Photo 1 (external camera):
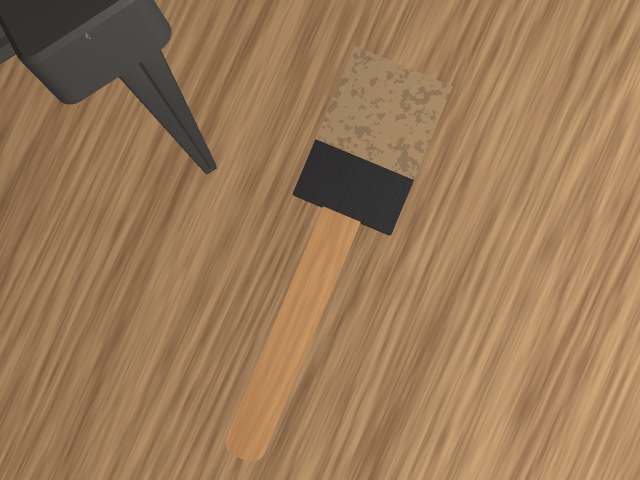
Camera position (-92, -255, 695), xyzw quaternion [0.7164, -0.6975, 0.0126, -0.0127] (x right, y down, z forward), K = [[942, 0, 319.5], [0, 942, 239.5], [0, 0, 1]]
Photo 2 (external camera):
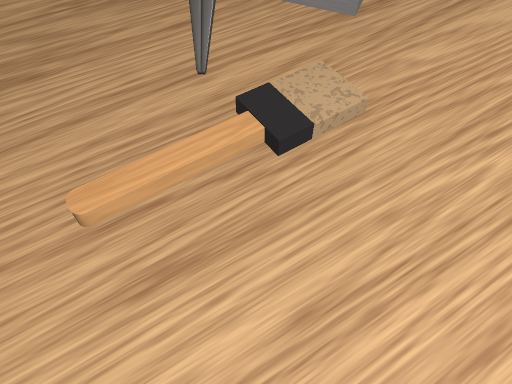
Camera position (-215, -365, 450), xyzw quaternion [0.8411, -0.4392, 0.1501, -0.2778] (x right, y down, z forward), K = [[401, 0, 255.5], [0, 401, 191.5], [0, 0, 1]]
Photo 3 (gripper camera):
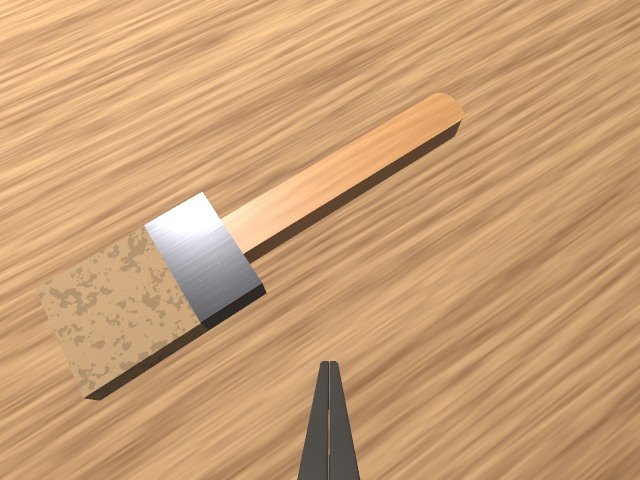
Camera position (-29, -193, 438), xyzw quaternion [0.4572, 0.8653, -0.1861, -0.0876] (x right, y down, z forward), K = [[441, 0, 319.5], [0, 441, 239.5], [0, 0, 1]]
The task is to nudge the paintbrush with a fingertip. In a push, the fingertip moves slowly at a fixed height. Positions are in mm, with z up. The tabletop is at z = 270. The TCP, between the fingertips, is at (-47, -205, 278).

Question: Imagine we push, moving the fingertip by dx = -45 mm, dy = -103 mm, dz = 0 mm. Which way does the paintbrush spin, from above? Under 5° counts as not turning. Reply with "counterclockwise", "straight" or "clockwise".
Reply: counterclockwise

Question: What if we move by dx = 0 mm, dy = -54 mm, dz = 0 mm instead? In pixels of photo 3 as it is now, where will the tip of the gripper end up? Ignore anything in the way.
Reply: (211, 282)
